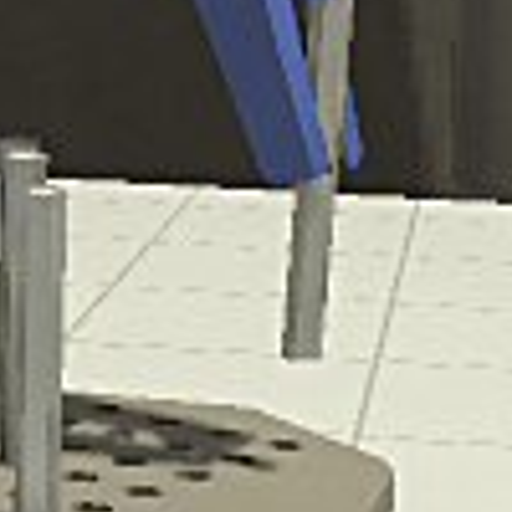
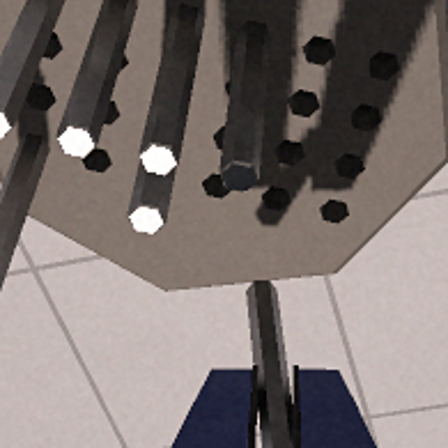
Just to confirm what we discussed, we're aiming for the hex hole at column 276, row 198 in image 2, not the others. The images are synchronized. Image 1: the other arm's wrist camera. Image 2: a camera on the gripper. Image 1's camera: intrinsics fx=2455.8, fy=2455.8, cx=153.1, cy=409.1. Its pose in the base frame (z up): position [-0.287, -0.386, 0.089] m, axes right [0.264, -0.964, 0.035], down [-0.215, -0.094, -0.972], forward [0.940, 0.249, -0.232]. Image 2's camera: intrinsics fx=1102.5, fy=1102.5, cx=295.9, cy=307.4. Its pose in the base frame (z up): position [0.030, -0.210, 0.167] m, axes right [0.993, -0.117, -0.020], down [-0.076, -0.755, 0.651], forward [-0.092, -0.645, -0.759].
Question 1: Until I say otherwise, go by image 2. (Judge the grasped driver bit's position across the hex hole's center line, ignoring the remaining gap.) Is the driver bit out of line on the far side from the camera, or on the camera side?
On the far side from the camera, 8 mm.
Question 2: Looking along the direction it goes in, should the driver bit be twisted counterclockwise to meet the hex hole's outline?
No.
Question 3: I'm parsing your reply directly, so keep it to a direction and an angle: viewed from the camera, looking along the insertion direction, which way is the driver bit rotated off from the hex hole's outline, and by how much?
counterclockwise 13°
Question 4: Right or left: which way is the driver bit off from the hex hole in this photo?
It's off to the left.
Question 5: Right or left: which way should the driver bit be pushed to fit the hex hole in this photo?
It should be pushed to the right.
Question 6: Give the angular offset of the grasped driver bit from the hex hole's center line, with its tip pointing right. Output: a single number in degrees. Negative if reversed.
-7
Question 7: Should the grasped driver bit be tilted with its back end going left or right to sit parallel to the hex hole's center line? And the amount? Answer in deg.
7° left
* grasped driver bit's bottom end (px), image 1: (300, 360)
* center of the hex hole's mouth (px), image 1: (239, 459)
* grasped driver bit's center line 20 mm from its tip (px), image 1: (314, 200)
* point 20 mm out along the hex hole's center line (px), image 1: (245, 307)
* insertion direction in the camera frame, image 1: [-0.03, 0.97, 0.23]
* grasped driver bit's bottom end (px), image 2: (261, 289)
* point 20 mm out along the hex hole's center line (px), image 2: (271, 271)
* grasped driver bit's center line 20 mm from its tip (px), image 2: (271, 371)
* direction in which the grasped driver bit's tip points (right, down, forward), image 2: [-0.10, -0.65, 0.76]
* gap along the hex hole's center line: 14 mm
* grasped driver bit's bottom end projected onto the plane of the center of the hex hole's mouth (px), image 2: (265, 237)
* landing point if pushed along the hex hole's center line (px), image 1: (295, 471)
